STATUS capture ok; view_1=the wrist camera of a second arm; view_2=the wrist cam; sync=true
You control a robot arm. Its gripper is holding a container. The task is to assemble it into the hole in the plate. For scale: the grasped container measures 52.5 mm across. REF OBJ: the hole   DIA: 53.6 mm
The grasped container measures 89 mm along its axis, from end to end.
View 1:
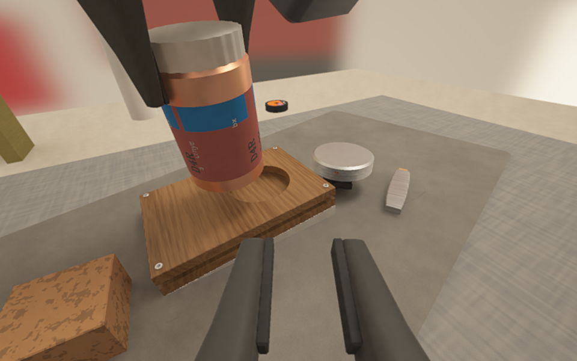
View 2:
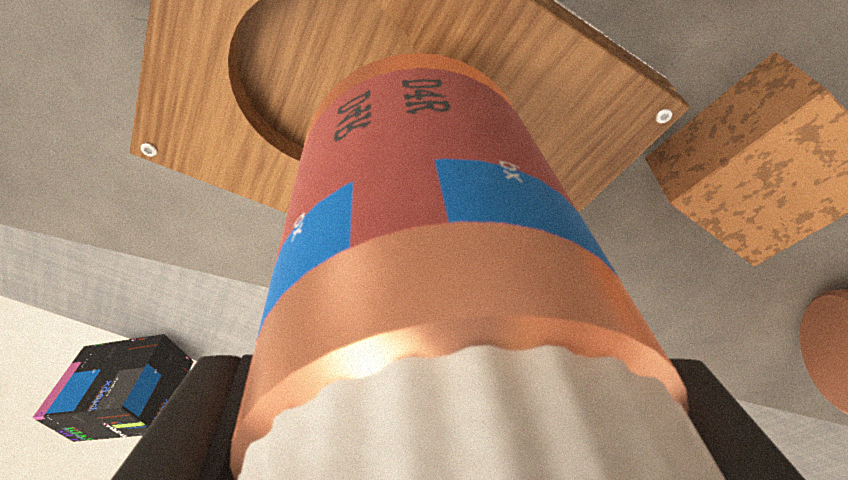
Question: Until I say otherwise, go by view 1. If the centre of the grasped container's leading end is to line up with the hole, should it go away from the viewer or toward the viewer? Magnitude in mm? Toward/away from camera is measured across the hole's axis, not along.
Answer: Away, 14 mm
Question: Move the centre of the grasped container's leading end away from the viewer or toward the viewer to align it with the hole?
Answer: Away
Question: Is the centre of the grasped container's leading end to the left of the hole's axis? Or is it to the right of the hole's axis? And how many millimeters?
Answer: Left, 21 mm
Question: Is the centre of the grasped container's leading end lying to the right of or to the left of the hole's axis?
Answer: Left
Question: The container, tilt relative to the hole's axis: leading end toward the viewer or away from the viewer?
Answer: Away
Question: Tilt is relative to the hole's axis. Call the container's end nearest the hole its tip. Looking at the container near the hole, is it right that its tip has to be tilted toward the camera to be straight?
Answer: Yes
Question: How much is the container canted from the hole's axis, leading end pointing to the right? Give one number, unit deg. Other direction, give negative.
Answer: -1
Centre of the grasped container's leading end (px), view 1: (229, 169)
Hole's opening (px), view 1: (259, 182)
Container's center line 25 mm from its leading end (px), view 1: (221, 140)
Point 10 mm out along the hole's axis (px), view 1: (257, 172)
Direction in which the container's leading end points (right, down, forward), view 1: [0.04, 0.73, 0.68]
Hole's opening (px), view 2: (328, 89)
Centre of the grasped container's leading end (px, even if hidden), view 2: (415, 161)
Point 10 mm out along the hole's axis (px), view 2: (322, 107)
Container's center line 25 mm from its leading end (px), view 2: (424, 221)
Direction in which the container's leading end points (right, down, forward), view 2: [-0.09, -0.62, 0.78]
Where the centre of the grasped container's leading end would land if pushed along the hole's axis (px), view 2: (415, 107)
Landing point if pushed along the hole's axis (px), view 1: (237, 197)
